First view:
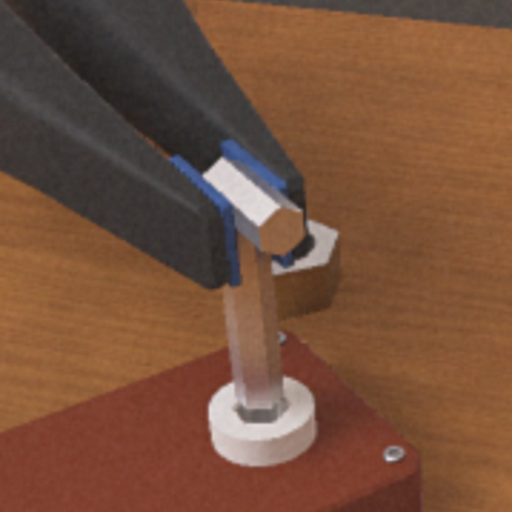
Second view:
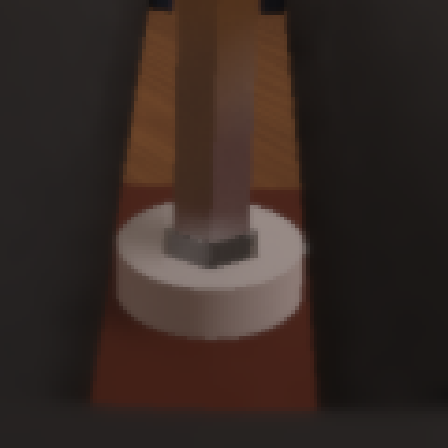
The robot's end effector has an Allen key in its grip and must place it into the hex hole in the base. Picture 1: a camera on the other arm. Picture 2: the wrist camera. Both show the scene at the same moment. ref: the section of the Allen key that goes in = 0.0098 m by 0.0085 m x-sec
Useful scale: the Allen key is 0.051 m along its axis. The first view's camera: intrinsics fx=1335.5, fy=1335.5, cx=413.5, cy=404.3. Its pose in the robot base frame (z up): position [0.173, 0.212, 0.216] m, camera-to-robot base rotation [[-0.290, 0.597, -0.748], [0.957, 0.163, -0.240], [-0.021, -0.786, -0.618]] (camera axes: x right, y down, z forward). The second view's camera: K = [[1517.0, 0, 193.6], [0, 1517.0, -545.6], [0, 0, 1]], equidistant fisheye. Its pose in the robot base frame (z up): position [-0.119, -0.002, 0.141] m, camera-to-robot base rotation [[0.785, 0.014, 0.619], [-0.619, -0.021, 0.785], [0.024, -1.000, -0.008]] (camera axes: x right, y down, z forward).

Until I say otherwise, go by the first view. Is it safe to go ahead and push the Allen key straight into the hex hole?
Yes. It's lined up and straight, so push it straight in.

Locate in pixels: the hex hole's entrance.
(261, 406)

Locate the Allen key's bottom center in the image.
(260, 398)

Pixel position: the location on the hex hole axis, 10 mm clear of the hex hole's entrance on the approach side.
(256, 366)

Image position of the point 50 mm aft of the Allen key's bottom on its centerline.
(235, 175)

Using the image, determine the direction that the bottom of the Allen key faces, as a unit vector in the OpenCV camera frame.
[0.01, 0.78, 0.62]

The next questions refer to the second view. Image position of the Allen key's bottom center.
(211, 226)

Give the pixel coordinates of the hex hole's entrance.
(210, 242)

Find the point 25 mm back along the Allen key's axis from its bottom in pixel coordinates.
(216, 29)

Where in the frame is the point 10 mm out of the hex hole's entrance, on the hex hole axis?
(213, 167)

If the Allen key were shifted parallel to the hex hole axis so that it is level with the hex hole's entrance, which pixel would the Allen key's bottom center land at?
(210, 242)

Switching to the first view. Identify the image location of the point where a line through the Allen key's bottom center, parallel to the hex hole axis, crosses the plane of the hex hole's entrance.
(261, 406)
